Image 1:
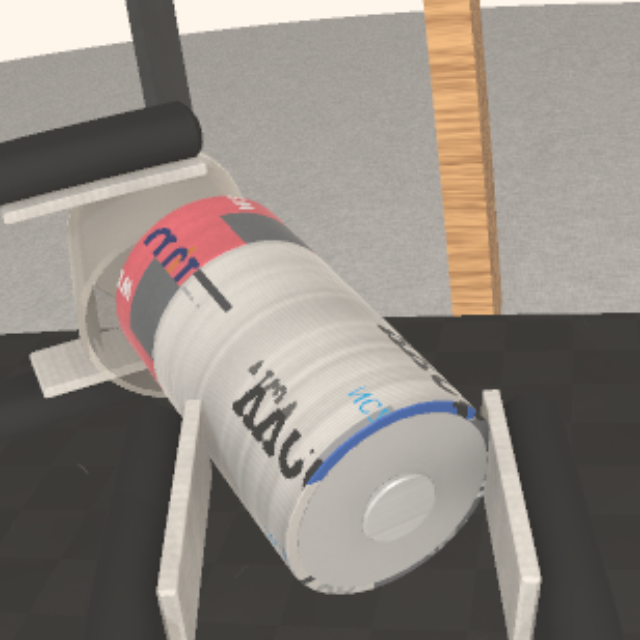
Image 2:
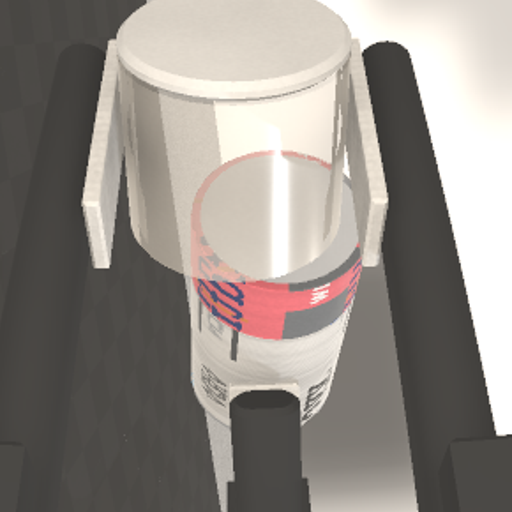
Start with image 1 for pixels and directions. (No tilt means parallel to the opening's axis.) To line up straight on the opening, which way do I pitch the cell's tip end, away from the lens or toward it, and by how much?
Away from the lens, 5°
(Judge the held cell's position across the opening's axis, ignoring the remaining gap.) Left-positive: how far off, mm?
-5.8 mm
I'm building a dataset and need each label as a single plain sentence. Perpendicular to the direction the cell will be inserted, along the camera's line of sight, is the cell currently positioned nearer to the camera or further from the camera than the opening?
It is positioned nearer to the camera.
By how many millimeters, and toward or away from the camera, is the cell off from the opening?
7.7 mm toward the camera.
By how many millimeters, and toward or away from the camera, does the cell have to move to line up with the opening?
7.7 mm away from the camera.
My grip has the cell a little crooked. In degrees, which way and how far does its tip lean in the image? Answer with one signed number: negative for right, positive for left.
14°
